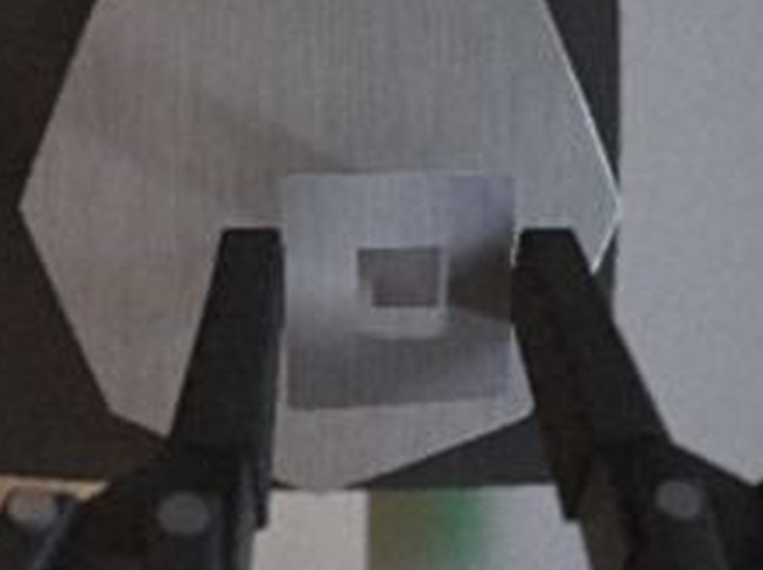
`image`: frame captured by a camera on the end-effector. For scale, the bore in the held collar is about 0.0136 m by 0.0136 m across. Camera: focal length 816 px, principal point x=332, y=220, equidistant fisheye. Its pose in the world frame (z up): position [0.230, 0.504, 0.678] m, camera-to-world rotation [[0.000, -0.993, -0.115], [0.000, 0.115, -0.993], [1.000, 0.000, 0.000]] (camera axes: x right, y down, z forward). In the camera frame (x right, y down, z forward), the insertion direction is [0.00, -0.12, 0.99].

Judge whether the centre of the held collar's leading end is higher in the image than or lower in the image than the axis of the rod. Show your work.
Leading end at x=395, y=287, rod at x=413, y=267
Gap along the axis ≈ 6.6 mm
Pushed straight on, it lands at x=392, y=279
Its miss has a component of 11.8 px toward the bottom of the picture
Scale that way ≈ 6.15 px/mm
Offset = 11.8 / 6.15 = 1.9 mm
=> Lower

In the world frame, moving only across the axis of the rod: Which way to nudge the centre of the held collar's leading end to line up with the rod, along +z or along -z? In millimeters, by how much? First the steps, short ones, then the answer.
Move right ≈ 3.4 mm, along [0.00, 0.00, 1.00]
Move toward the bottom of the picture ≈ -1.9 mm, along [-1.00, 0.00, 0.00]
z: 3.4 × 1.0 + -1.9 × 0.0 = 3.4 mm
=> 3.4 mm +z

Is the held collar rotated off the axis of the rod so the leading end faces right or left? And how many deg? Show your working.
Leading end at x=395, y=287
10 mm back along its center line: x=412, y=301
If it were straight, that would be at x=400, y=301
The difference has a component of 11.5 px right
At about 7.11 px/mm, that's 11.5 / 7.11 = 1.6 mm
Its tail end leans asin(1.6 / 10) = 9° that way, so its leading end points left
=> 9° left

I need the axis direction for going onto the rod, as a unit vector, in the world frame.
[0.00, -1.00, 0.00]

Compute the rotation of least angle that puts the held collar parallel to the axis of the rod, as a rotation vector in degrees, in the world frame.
[-9, 0, 0]

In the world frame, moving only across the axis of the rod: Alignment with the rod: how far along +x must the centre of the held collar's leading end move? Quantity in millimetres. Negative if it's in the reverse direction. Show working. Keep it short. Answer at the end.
Move right ≈ 3.4 mm, along [0.00, 0.00, 1.00]
Move toward the bottom of the picture ≈ -1.9 mm, along [-1.00, 0.00, 0.00]
x: 3.4 × 0.0 + -1.9 × -1.0 = 1.9 mm
=> 1.9

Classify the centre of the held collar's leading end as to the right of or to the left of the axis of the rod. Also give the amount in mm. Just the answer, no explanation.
3.4 mm left

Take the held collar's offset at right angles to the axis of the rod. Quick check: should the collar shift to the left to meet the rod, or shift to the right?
It should shift to the right.

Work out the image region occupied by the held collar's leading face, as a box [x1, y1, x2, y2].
[280, 173, 504, 402]

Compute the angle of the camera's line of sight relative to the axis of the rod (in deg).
11

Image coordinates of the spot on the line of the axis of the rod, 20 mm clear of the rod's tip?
x=428, y=293

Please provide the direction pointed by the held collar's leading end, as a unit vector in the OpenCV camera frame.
[-0.16, -0.11, 0.98]

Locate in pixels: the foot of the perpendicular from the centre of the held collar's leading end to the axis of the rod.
x=418, y=275
